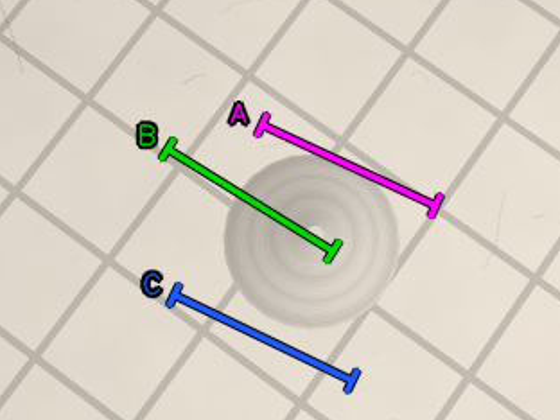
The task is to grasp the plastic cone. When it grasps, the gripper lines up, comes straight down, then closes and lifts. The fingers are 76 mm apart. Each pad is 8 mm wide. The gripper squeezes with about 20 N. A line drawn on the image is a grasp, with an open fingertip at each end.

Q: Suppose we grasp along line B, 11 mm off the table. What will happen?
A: A finger hits the plastic cone on the way in.
